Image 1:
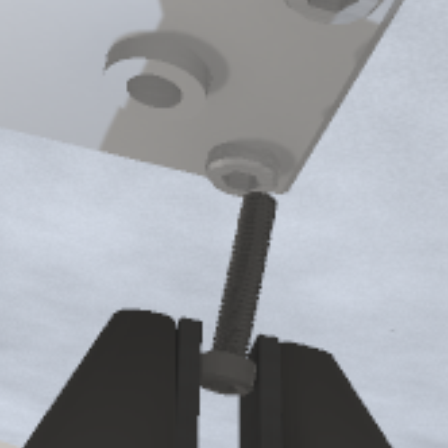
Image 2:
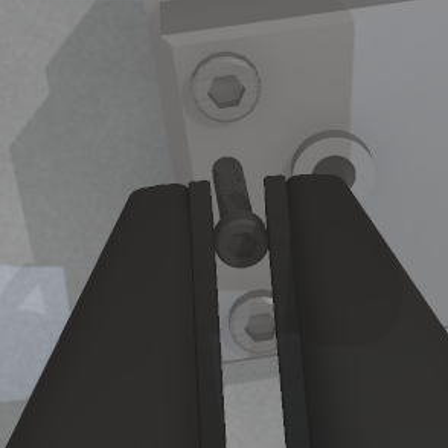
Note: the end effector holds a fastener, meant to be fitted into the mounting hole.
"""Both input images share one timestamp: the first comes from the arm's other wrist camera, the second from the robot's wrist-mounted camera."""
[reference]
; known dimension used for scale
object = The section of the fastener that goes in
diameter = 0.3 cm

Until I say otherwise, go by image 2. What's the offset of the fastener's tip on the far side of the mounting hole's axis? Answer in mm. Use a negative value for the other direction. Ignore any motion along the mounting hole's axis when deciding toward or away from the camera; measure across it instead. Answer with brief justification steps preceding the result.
Image 2: tip at [227, 169], mounting hole at [334, 175]
Image 1: tip at [260, 199], mounting hole at [154, 91]
Let g be the gap along the axis, d the offset away from image 2's camera, and s the offset to the right in image 2
s ≈ -10.1 mm
In image 2 it looks -3.4 mm out along the axis: 0.41 g + 0.91 d + 0.08 s = -3.4
In image 1 it looks 6.3 mm out along the axis: 0.85 g - 0.53 d + 0.04 s = 6.3
Solving: g = 4.8 mm, d = -5.0 mm
So: -5.0

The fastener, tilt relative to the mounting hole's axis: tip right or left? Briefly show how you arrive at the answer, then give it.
Tip at [227, 169]
10 mm back along its center line: [235, 213]
If it were straight, that would be at [232, 214]
The difference has a component of 3.3 px right
At about 11.2 px/mm, that's 3.3 / 11.2 = 0.3 mm
Its back end leans asin(0.3 / 10) = 2° that way, so its tip points left
So: left
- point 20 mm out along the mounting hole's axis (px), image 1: [102, 329]
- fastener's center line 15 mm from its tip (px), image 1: [225, 369]
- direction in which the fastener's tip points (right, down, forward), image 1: [0.20, -0.94, 0.29]
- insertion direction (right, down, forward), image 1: [0.17, -0.94, 0.28]
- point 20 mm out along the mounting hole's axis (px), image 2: [360, 266]
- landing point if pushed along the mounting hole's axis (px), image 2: [224, 151]
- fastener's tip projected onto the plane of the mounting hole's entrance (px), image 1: [268, 150]
